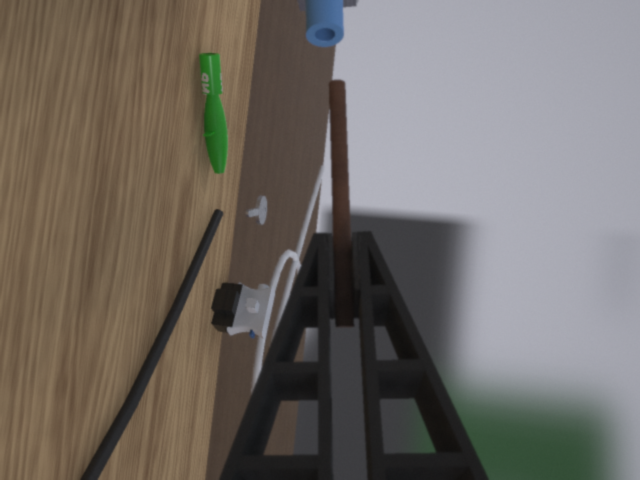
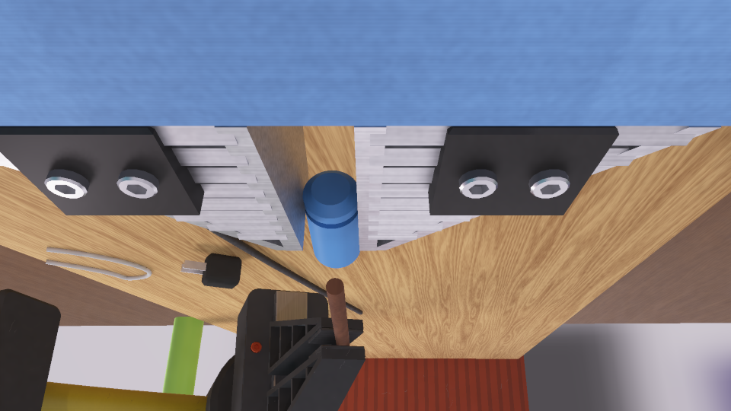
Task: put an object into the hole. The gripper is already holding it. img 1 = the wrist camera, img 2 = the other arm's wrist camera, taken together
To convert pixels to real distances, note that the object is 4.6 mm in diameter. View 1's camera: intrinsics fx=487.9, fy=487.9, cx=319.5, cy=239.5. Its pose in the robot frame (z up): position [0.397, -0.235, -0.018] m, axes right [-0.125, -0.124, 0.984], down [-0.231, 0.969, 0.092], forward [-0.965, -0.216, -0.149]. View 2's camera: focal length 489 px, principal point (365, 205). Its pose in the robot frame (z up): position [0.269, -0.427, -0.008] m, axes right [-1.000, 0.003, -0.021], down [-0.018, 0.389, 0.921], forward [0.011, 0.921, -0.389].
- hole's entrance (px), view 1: (325, 35)
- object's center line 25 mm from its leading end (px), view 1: (339, 169)
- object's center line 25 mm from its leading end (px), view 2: (339, 318)
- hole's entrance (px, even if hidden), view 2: (337, 246)
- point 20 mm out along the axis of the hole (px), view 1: (326, 98)
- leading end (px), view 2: (334, 286)
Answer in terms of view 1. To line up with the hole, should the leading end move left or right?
left
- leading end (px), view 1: (337, 83)
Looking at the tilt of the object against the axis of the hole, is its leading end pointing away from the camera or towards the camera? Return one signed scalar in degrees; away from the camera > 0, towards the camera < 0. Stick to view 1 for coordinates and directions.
0
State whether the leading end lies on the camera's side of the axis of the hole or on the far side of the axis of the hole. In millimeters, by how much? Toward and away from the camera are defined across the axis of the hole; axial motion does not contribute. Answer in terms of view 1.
1.5 mm to the camera's side
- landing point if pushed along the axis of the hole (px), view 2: (330, 258)
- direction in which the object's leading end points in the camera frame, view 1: [-0.02, -0.97, 0.23]
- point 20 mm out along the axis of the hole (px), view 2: (340, 280)
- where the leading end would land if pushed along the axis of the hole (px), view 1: (335, 31)
